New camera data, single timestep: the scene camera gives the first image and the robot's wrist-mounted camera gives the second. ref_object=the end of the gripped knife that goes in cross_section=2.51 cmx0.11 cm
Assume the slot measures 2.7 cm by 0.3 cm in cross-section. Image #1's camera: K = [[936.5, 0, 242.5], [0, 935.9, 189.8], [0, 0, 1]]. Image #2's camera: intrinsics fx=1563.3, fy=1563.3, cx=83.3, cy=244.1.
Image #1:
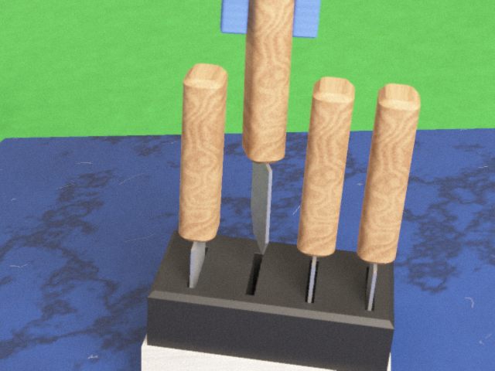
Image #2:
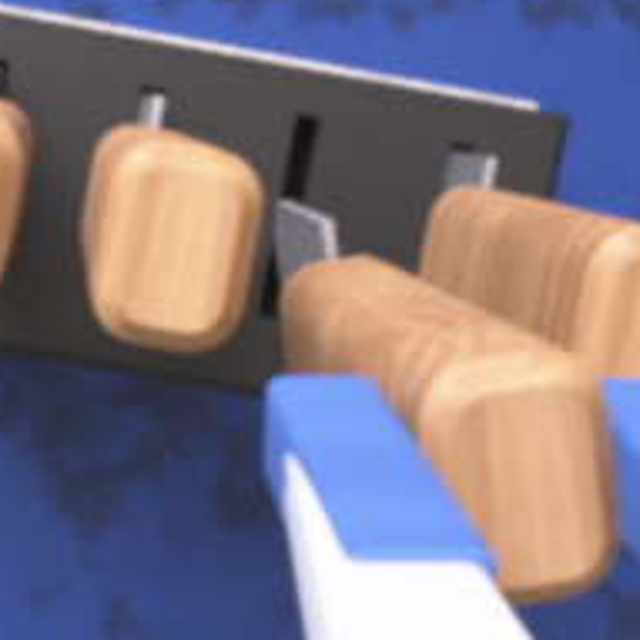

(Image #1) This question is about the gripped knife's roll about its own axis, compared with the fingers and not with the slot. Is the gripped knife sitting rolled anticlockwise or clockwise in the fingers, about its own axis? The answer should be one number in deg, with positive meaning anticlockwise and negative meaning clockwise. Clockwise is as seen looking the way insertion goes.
9
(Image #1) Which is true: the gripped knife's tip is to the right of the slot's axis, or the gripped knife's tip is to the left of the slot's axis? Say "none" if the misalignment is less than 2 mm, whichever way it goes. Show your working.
Leading end at (258, 243), slot at (254, 273)
Gap along the axis ≈ 6.9 mm
Pushed straight in, it lands at (257, 259)
Its miss has a component of 1.5 px to the right
Scale that way ≈ 2.77 px/mm
Offset = 1.5 / 2.77 = 0.5 mm
Final answer: none
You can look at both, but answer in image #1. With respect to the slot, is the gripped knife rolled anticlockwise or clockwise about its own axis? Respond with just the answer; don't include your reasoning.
Anticlockwise
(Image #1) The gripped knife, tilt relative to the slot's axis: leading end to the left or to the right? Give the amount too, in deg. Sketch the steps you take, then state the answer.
Leading end at (258, 243)
50 mm back along its center line: (264, 117)
If it were straight, that would be at (268, 117)
The difference has a component of 3.7 px to the left
At about 2.97 px/mm, that's 3.7 / 2.97 = 1.2 mm
Its tail end leans asin(1.2 / 50) = 1° that way, so its leading end points to the right
Final answer: Right, 1°
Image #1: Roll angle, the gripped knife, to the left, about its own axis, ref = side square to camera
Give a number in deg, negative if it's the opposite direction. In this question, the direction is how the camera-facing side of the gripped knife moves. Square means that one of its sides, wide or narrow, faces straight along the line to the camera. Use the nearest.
-14
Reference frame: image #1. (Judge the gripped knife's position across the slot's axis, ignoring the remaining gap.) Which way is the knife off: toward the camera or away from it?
Away from the camera, 9.1 mm.
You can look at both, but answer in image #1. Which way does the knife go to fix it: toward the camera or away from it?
Toward the camera, 9.1 mm.
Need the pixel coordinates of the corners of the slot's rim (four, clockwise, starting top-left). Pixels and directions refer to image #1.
(255, 252), (263, 253), (254, 295), (245, 294)
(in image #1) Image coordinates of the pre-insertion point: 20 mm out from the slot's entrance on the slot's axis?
(258, 225)
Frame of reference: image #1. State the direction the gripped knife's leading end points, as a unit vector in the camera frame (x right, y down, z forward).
[-0.03, 0.88, 0.48]
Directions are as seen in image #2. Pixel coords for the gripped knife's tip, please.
(284, 293)
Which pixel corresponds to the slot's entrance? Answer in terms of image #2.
(289, 218)
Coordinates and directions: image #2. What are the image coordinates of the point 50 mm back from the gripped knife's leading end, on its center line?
(373, 363)
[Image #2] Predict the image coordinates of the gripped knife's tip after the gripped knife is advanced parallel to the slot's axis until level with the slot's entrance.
(277, 286)
